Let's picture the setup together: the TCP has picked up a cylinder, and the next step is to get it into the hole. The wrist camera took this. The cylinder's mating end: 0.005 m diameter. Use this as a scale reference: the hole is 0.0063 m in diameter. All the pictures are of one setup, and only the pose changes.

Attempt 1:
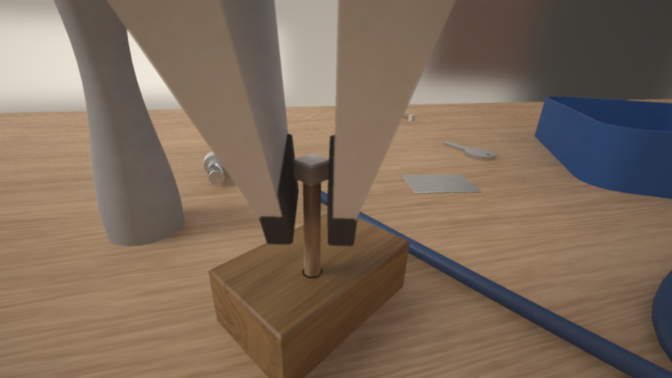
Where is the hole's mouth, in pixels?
(312, 271)
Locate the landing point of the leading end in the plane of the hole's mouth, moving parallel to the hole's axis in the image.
(312, 271)
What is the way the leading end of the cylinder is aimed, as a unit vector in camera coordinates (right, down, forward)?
[-0.03, 0.91, 0.41]

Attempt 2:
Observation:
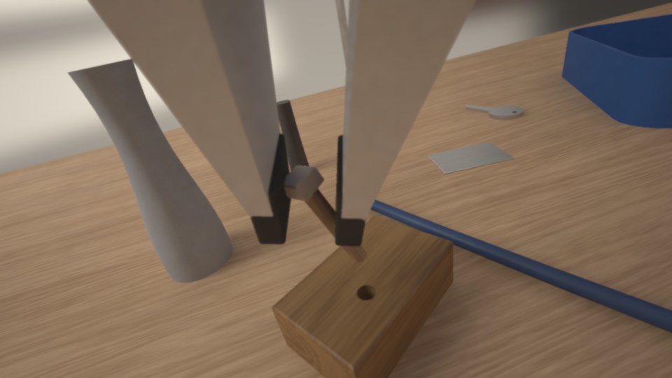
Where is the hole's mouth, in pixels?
(366, 292)
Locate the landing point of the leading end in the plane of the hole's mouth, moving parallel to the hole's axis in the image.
(365, 283)
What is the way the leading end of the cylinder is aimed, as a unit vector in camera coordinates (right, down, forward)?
[0.49, 0.68, 0.55]

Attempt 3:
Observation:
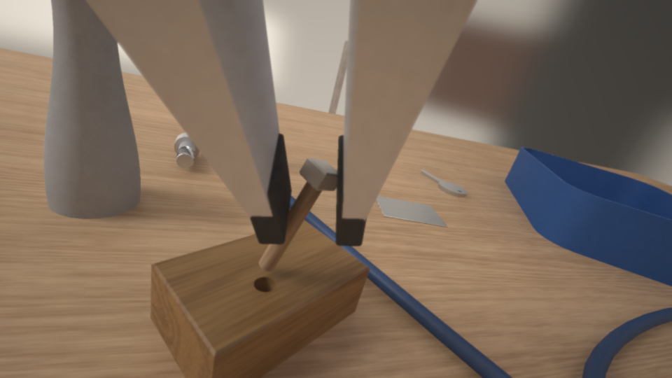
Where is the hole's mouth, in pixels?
(264, 284)
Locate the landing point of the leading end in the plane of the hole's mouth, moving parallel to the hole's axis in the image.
(265, 272)
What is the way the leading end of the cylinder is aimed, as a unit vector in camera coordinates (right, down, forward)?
[-0.51, 0.80, 0.32]

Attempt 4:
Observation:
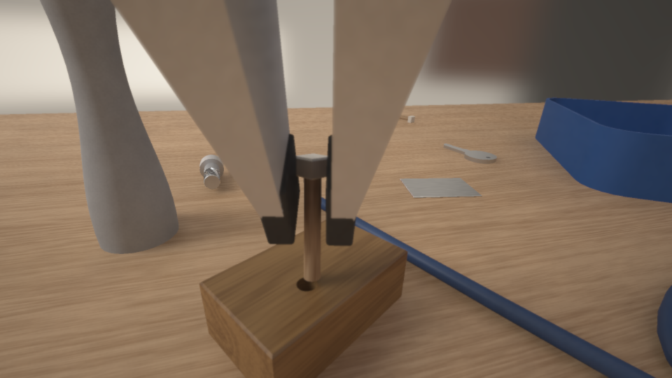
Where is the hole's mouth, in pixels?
(306, 284)
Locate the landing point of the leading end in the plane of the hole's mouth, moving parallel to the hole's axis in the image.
(312, 281)
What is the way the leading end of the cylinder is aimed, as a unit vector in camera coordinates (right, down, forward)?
[-0.02, 0.97, 0.25]

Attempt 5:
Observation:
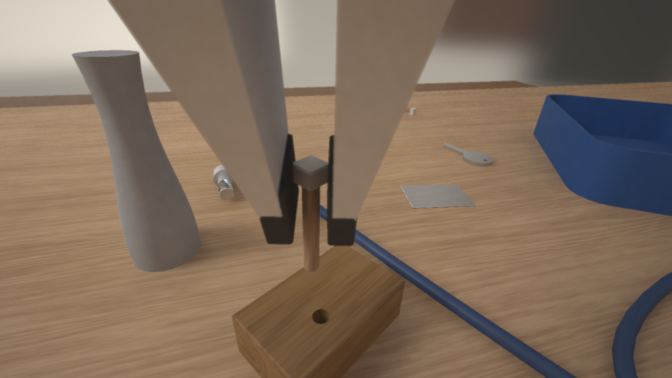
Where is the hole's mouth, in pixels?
(320, 316)
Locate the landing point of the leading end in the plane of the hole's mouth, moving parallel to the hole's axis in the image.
(312, 319)
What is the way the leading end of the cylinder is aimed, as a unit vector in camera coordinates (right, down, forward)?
[-0.04, 0.85, 0.53]

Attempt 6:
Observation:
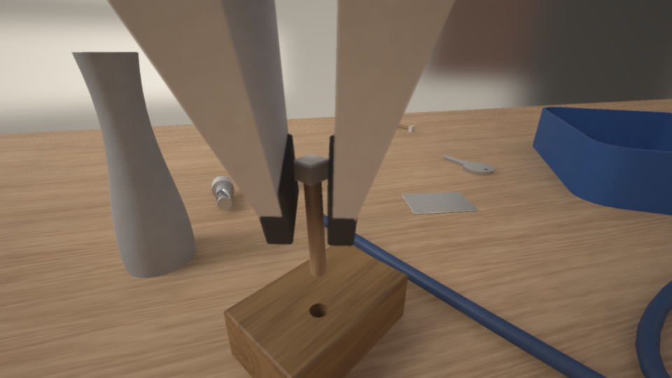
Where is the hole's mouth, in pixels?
(318, 310)
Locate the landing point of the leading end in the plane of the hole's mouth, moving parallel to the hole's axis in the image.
(319, 314)
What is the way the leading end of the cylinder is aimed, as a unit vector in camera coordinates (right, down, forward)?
[0.03, 0.91, 0.41]

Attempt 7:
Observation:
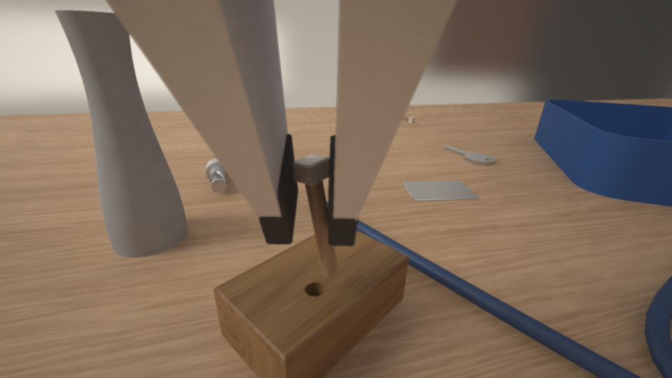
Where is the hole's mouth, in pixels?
(314, 289)
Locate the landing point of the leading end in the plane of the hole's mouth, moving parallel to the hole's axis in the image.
(330, 289)
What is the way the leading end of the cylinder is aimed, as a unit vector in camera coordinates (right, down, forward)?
[0.14, 0.91, 0.39]

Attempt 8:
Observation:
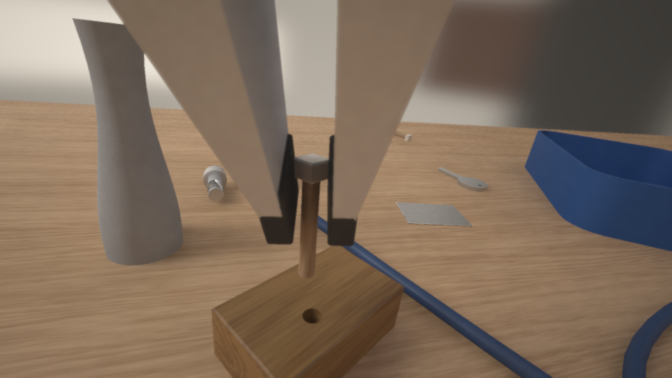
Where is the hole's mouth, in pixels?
(312, 315)
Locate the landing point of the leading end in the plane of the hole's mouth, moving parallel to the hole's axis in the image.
(303, 312)
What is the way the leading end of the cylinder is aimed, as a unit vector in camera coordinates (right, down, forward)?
[-0.08, 0.93, 0.36]
